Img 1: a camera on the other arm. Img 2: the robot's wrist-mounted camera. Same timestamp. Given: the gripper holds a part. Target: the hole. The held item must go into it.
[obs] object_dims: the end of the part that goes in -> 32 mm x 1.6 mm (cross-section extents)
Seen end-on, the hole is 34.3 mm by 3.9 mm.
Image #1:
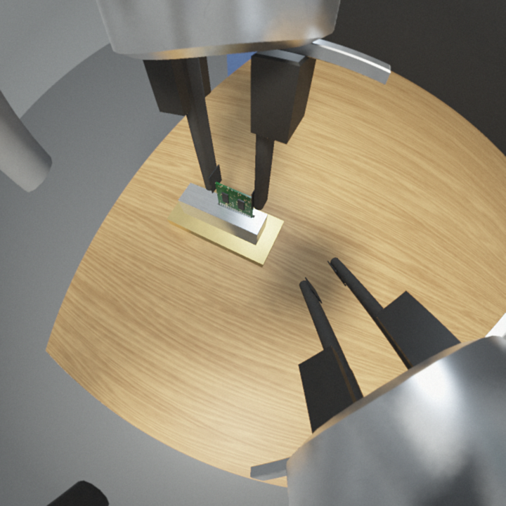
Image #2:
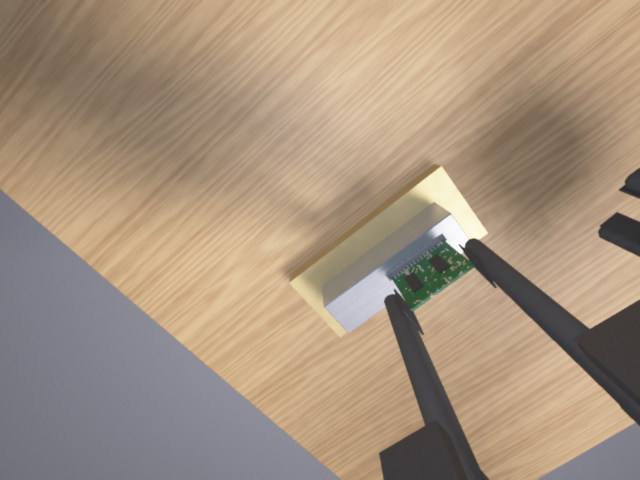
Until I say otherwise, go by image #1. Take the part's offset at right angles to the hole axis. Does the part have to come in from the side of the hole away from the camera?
No
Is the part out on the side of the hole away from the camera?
No
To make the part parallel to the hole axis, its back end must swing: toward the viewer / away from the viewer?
Away
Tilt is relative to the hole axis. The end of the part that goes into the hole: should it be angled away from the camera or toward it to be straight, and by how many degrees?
Toward the camera, 2°
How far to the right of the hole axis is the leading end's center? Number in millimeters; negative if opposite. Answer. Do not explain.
-1
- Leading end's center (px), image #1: x=235, y=210
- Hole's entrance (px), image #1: x=236, y=209
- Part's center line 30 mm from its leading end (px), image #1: x=234, y=192
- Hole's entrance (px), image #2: x=415, y=257
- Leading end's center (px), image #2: x=417, y=259
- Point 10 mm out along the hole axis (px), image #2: x=421, y=265
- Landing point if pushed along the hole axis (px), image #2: x=417, y=259
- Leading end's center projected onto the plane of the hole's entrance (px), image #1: x=235, y=210
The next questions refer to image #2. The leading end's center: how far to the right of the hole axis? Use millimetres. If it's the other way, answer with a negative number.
+1
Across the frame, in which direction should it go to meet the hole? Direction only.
left
